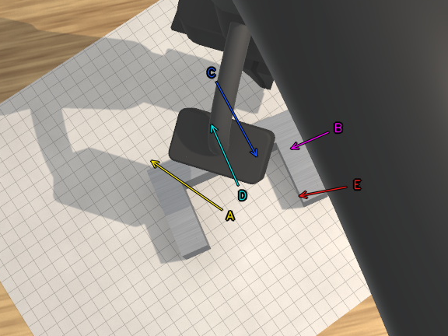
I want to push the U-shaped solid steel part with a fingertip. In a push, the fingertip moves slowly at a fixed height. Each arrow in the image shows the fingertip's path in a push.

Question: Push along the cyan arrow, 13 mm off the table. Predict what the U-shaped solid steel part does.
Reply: It slides along with almost no turn.
